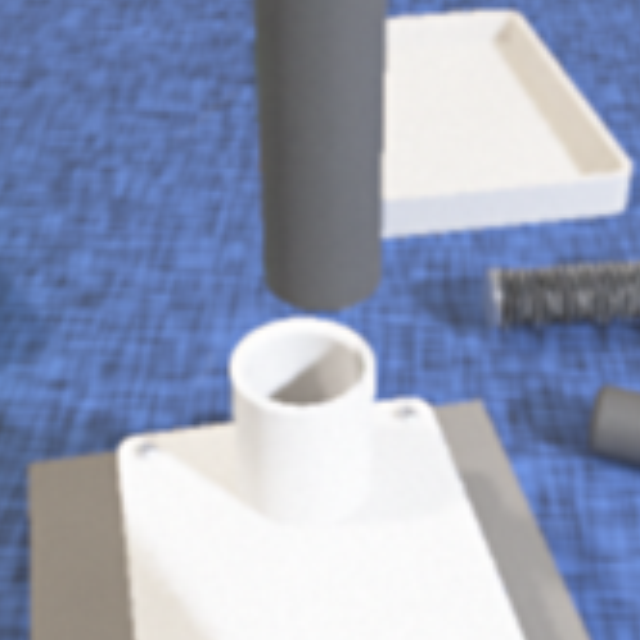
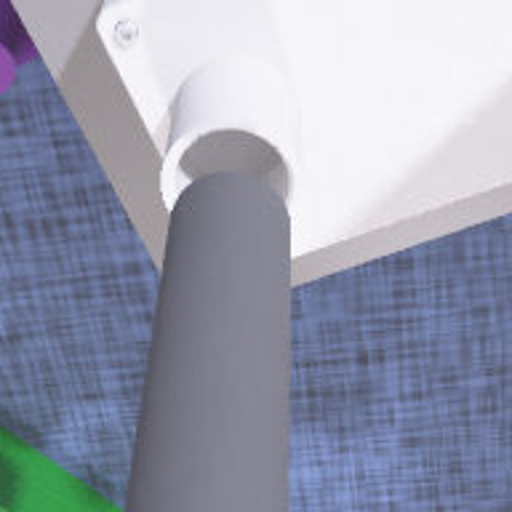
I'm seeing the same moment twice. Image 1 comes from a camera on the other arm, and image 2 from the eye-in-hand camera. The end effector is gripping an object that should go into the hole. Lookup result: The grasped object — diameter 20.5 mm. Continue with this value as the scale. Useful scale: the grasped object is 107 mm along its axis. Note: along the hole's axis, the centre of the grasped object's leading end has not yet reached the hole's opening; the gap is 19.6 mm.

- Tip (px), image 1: (322, 284)
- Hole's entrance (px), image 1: (302, 364)
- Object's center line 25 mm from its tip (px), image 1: (321, 161)
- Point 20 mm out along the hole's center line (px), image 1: (302, 277)
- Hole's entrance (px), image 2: (231, 185)
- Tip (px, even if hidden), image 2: (230, 220)
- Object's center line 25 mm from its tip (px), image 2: (224, 302)
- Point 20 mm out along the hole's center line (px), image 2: (227, 240)
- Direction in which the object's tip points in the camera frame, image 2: [0.01, -0.64, 0.77]
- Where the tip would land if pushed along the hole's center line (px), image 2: (235, 166)
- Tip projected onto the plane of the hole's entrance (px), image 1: (322, 369)

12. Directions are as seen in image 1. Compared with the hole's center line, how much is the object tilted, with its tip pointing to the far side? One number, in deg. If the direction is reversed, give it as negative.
0

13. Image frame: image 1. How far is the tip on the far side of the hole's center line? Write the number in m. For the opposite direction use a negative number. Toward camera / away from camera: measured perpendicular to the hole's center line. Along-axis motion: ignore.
-0.0014

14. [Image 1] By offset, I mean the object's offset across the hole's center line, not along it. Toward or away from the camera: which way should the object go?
Away from the camera

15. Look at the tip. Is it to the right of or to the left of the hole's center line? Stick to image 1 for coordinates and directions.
Right

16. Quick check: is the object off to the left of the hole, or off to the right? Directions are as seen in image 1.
It's off to the right.
